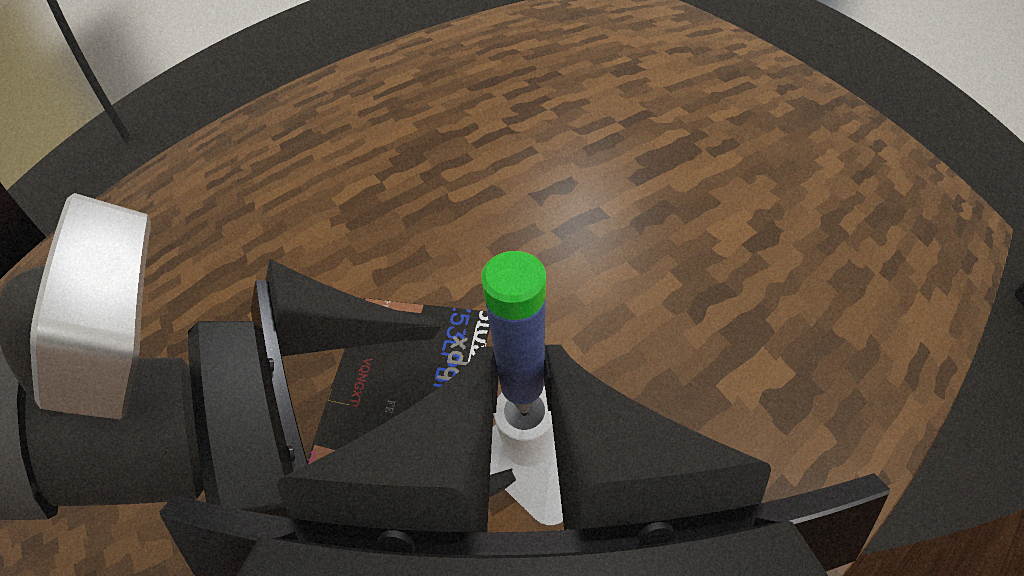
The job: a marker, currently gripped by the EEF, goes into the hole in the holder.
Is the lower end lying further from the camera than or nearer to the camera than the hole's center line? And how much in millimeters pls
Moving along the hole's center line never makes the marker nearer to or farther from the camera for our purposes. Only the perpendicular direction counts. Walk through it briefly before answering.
Lower end at [524, 414], hole at [524, 410]
Gap along the axis ≈ 4.0 mm
Pushed straight in, it lands at [524, 418]
Its miss has a component of 7.5 px nearer to the camera
Scale that way ≈ 2.48 px/mm
Offset = 7.5 / 2.48 = 3.0 mm
Final answer: 3.0 mm nearer
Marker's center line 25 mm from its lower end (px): [522, 388]
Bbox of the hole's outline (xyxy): [504, 391, 545, 429]
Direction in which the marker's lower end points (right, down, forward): [0.05, 0.58, 0.81]
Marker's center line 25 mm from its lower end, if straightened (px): [521, 388]
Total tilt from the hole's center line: 1 degree
